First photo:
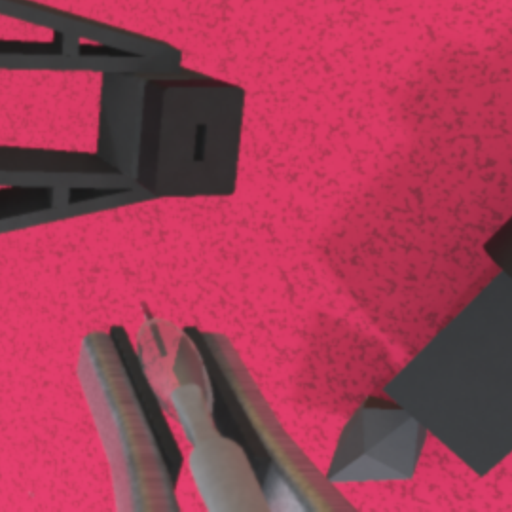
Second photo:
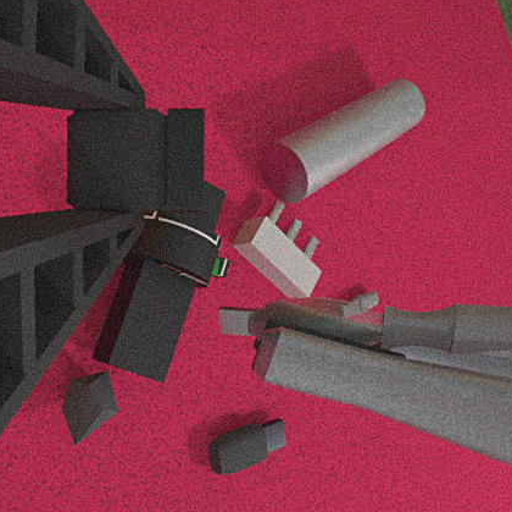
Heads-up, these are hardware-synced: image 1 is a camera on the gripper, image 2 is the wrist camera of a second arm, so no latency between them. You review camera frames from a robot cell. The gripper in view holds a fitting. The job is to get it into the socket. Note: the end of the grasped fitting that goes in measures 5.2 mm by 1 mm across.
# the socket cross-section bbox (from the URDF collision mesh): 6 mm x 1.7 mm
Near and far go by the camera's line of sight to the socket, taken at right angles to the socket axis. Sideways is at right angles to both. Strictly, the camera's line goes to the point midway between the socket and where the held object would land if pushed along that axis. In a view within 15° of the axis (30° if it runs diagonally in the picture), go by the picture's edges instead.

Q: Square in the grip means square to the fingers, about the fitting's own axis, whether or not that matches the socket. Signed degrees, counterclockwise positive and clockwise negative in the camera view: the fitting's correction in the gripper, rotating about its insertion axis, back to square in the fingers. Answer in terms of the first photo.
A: -23°
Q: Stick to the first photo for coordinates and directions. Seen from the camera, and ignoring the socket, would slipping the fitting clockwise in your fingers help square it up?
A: Yes
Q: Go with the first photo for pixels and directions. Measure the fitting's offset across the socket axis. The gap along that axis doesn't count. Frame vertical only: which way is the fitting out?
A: Toward the bottom
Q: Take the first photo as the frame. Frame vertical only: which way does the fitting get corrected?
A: Toward the top
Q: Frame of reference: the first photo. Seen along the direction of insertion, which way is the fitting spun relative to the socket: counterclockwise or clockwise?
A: It's spun counterclockwise.
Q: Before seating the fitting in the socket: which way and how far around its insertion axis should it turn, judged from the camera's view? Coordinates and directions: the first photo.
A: clockwise 23°
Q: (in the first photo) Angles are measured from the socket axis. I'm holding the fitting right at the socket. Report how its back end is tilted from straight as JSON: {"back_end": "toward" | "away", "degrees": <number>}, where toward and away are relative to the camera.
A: {"back_end": "toward", "degrees": 13}
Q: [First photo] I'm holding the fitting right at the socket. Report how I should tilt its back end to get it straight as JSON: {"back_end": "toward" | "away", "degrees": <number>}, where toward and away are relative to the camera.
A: {"back_end": "away", "degrees": 13}
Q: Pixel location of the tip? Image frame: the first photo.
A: [147, 315]
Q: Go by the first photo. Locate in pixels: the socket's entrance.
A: [200, 142]
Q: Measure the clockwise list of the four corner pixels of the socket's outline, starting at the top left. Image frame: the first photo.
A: [196, 124], [207, 123], [203, 160], [193, 161]
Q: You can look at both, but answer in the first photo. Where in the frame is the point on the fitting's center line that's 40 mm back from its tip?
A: [225, 479]
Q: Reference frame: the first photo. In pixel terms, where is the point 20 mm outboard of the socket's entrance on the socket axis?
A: [281, 183]
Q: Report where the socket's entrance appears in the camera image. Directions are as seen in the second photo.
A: [204, 160]
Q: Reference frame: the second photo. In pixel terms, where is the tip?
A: [220, 319]
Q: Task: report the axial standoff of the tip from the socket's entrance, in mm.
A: 3.3 mm
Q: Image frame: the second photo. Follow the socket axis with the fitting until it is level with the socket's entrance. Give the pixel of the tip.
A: [201, 319]
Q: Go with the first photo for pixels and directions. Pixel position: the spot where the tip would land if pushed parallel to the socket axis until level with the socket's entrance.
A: [137, 305]
